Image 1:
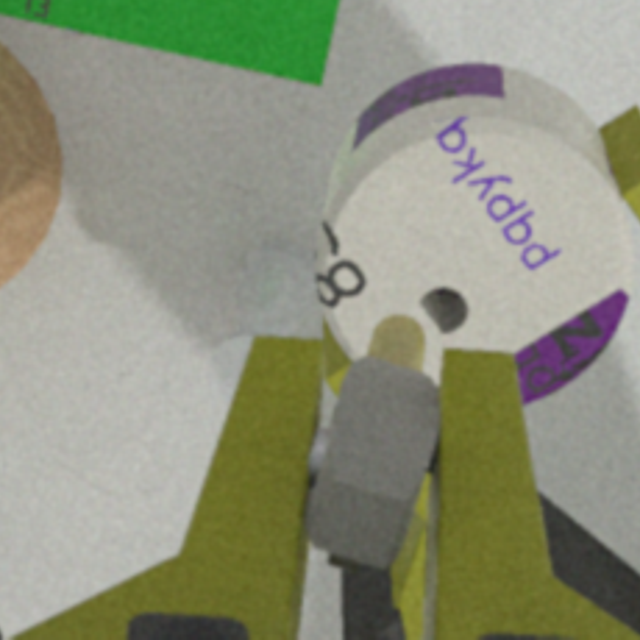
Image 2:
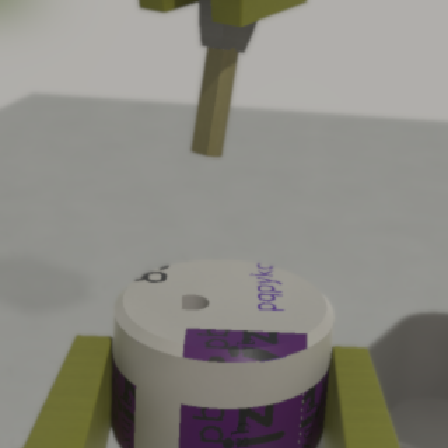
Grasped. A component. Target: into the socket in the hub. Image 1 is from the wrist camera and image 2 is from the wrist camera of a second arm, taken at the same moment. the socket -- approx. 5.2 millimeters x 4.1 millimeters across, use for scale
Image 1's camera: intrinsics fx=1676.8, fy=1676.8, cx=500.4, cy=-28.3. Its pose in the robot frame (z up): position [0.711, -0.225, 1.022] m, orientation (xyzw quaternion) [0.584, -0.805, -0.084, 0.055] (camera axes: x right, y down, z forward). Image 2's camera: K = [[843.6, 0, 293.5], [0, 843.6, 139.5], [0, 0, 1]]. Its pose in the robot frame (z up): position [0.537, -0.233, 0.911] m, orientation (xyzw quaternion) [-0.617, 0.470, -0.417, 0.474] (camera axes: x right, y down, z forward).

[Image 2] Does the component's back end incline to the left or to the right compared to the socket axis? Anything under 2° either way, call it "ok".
Right
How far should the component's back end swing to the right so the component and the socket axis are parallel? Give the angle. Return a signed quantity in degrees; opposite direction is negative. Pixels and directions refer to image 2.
-6
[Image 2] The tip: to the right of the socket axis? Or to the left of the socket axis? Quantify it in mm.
1.0 mm right
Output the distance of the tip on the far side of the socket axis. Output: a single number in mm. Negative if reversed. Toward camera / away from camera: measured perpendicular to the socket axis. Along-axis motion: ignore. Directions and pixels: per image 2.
7.6
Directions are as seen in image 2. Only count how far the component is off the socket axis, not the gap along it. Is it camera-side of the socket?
No.
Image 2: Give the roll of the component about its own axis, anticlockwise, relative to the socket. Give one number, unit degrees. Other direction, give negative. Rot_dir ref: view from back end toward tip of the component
39
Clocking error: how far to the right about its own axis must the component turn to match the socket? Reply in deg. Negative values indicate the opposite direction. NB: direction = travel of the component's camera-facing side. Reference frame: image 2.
-39
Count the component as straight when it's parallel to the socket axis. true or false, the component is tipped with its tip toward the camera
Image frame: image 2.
true
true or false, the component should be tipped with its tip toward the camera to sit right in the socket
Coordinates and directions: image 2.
false
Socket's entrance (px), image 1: [442, 310]
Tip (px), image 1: [398, 340]
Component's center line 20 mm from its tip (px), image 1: [385, 406]
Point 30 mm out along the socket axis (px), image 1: [438, 464]
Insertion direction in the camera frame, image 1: [-0.02, -0.24, 0.97]
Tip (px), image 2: [205, 154]
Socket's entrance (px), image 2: [191, 302]
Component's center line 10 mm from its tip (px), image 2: [216, 88]
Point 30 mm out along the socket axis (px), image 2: [201, 102]
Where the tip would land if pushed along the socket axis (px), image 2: [199, 281]
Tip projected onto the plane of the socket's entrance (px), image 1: [406, 249]
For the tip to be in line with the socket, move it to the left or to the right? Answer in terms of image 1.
Right
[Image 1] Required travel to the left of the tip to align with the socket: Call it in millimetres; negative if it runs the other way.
-4.0
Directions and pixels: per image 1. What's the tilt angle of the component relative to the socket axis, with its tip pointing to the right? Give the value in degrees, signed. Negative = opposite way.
1
